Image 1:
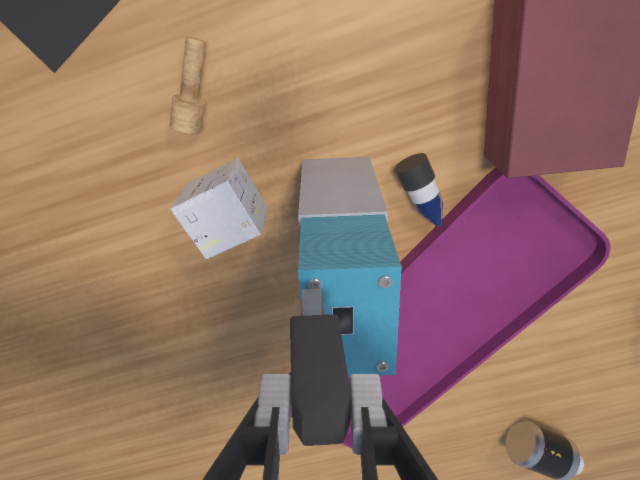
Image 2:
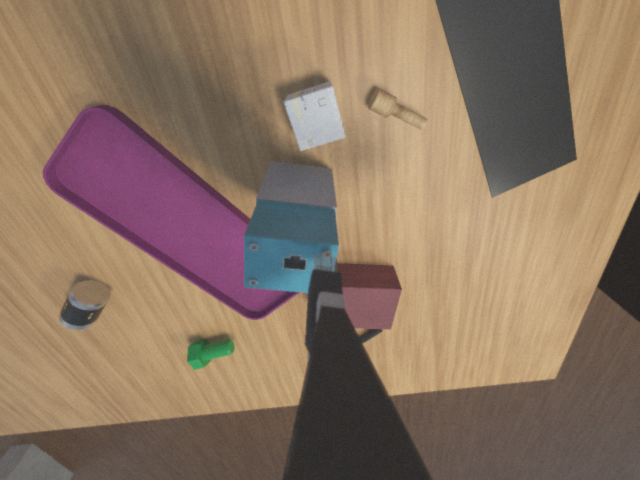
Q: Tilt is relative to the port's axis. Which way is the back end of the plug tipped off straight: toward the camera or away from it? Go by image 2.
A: The back end is tipped away from the camera.
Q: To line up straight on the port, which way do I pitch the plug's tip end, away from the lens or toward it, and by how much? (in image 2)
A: Away from the lens, 3°
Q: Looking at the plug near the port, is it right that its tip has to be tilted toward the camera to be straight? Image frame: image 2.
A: No
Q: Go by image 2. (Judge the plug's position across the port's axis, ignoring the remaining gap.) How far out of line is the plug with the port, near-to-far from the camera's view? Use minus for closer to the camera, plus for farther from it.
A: -9.6 mm
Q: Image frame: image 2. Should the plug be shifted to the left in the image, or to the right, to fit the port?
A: It should be shifted to the left.
